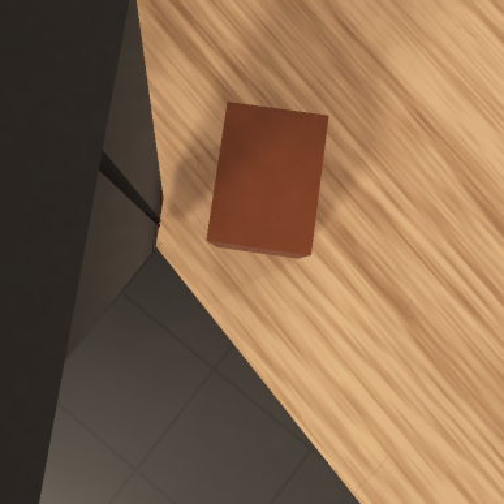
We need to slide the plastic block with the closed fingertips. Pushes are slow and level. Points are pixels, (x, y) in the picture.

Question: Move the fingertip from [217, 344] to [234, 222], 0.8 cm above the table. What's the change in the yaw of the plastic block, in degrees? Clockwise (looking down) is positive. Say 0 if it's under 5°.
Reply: 10

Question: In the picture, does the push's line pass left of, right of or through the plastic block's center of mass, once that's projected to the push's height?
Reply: Left of it

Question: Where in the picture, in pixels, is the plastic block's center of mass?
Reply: [266, 188]

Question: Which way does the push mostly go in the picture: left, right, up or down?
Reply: up
